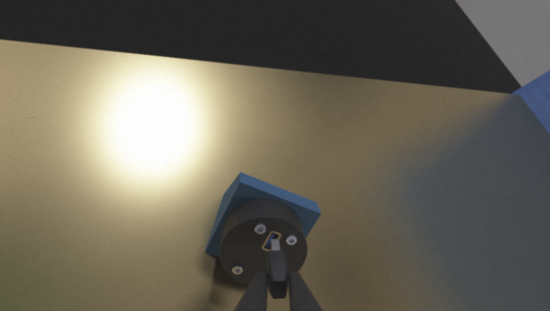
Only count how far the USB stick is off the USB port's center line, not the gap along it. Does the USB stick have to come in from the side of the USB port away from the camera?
No
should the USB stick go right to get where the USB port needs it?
no
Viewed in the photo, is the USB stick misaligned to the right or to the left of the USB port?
Right
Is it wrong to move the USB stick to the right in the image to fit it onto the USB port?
Yes
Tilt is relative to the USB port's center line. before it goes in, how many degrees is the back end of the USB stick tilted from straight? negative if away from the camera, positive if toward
+3°
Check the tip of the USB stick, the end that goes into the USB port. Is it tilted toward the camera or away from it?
Away from it
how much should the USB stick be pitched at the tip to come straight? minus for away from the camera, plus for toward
+3°
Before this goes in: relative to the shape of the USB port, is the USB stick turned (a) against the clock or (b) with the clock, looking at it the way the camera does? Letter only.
a
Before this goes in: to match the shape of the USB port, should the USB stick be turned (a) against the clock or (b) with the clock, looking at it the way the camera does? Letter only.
b
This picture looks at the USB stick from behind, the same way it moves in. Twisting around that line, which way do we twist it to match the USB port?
Clockwise.
